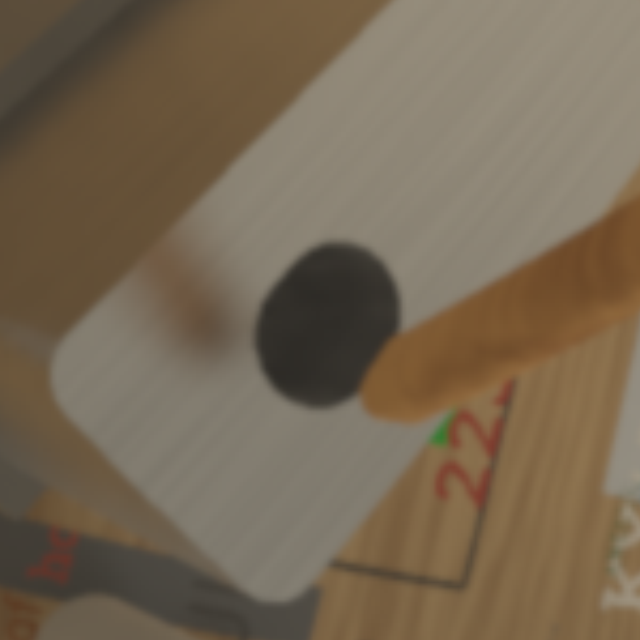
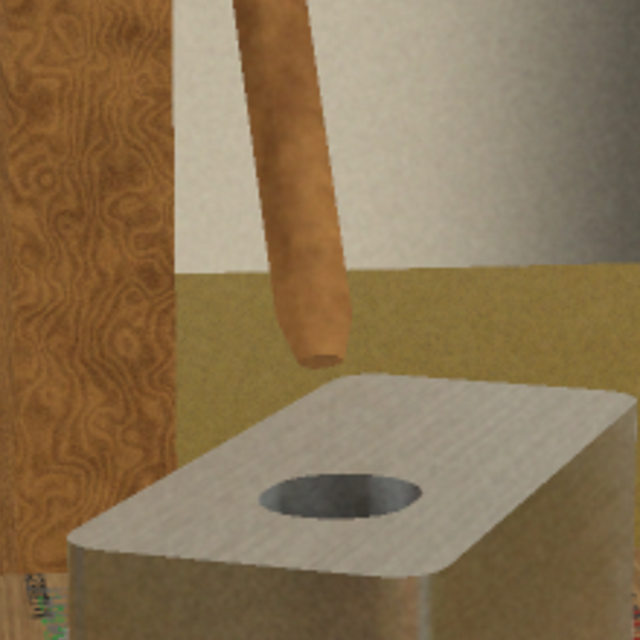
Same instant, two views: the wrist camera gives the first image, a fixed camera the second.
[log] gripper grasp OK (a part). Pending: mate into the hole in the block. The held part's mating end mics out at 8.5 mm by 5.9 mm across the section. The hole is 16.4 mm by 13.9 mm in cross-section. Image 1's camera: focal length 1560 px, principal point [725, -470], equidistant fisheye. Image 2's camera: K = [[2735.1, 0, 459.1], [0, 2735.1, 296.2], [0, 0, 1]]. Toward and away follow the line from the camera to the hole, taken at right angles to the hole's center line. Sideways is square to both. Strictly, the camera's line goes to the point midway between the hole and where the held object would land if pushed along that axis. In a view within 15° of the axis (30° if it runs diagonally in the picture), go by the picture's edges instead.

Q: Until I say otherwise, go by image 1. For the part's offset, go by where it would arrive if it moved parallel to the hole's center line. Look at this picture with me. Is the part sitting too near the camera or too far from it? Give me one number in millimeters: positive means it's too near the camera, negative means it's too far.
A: +3 mm
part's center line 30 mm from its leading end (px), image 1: [625, 261]
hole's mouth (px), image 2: [340, 495]
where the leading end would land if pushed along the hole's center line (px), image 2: [320, 510]
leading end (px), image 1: [380, 393]
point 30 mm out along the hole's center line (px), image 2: [341, 163]
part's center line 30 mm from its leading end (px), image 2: [275, 39]
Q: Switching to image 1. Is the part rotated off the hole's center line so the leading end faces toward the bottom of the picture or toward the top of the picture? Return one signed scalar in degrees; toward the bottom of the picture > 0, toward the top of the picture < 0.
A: +26
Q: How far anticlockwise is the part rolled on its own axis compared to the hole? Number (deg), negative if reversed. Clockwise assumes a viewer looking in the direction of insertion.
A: +4
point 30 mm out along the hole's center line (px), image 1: [551, 370]
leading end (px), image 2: [320, 361]
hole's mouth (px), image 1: [330, 325]
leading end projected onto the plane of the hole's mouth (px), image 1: [293, 369]
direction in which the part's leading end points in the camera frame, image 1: [-0.70, 0.63, 0.35]
